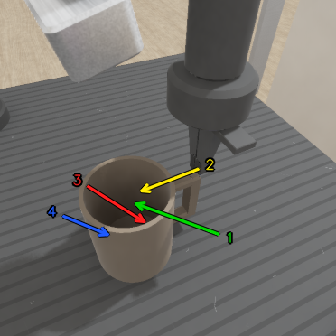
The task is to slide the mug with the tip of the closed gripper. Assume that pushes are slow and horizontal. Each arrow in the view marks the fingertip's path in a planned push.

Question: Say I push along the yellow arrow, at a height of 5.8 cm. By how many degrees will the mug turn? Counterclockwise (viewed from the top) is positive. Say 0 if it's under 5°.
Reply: 7
